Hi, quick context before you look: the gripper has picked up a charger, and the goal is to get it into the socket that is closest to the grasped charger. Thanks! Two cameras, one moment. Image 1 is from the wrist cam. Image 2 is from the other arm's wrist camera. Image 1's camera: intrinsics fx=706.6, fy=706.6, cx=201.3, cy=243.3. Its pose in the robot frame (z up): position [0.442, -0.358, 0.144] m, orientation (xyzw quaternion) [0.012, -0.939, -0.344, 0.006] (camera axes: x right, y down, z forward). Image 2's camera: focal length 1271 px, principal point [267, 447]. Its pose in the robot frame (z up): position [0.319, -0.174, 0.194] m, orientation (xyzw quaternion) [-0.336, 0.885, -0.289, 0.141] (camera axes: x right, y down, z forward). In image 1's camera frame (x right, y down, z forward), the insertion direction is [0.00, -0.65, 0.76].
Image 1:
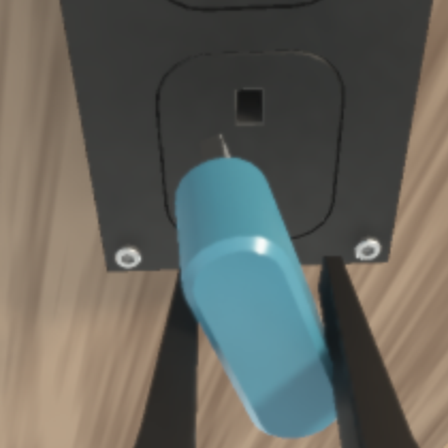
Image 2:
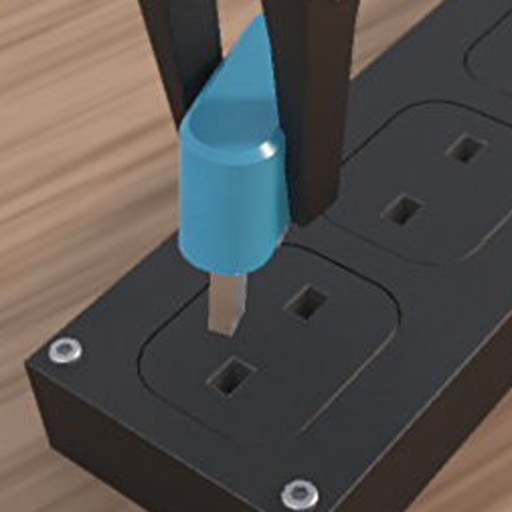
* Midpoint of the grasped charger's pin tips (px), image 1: [237, 199]
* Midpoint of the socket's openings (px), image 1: [249, 156]
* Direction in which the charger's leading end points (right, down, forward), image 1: [-0.07, -0.57, 0.82]
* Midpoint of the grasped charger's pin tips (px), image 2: [249, 279]
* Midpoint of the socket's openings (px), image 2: [270, 337]
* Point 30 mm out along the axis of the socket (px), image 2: [259, 211]
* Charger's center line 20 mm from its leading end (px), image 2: [255, 188]
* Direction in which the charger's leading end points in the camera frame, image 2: [-0.06, 0.62, 0.78]
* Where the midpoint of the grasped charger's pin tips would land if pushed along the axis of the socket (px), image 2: [254, 332]
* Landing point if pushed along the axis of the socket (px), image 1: [234, 159]
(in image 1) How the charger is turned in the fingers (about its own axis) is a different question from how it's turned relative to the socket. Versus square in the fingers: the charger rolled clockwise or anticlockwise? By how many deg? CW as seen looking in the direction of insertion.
22 deg anticlockwise
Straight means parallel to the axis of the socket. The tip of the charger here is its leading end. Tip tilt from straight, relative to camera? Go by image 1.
5° away from the camera.
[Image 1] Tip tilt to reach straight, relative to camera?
5° toward the camera.
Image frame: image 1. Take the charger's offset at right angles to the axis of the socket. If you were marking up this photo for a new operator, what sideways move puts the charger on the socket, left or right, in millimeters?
Right, 3.1 mm
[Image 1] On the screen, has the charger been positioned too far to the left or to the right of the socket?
It has been positioned too far to the left.
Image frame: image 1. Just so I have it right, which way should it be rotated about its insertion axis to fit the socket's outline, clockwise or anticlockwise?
Clockwise
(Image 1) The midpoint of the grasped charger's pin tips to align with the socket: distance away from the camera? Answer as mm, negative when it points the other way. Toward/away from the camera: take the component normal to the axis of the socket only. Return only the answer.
-0.4
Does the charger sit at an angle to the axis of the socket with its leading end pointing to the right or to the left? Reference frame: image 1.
Left
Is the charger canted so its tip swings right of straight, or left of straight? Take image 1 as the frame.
Left
